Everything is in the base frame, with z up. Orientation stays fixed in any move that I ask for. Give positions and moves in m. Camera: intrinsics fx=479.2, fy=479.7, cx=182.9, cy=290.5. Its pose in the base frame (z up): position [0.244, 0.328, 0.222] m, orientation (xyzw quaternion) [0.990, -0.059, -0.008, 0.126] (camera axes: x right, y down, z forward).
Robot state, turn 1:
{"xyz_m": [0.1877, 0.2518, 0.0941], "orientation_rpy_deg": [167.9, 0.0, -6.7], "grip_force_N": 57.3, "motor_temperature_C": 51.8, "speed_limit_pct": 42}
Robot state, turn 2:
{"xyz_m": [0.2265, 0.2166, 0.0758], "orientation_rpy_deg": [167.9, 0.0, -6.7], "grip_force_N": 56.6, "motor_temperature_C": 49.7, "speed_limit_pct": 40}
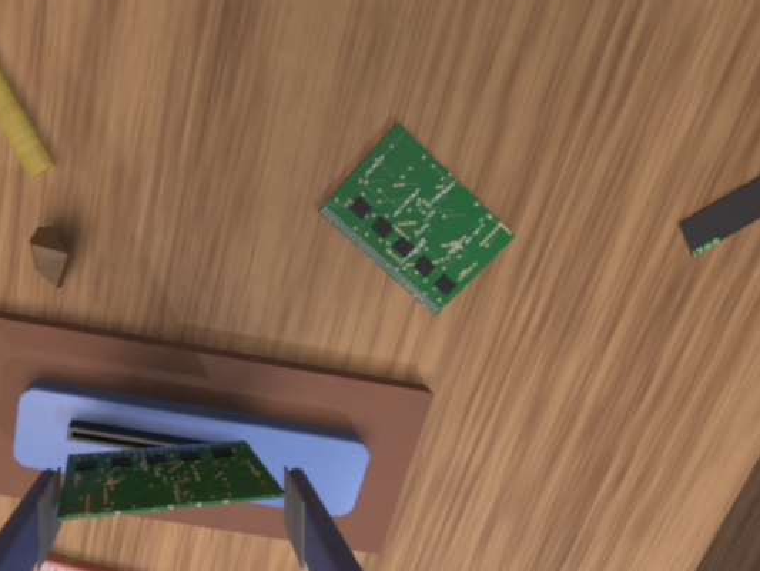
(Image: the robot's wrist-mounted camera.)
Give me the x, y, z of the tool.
[0.2265, 0.2166, 0.0758]
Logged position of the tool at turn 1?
[0.1877, 0.2518, 0.0941]
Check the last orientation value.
[167.9, 0.0, -6.7]
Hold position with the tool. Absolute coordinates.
[0.2265, 0.2166, 0.0758]
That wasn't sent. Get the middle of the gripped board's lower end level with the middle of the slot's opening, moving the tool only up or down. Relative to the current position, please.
[0.0000, 0.0000, -0.0085]
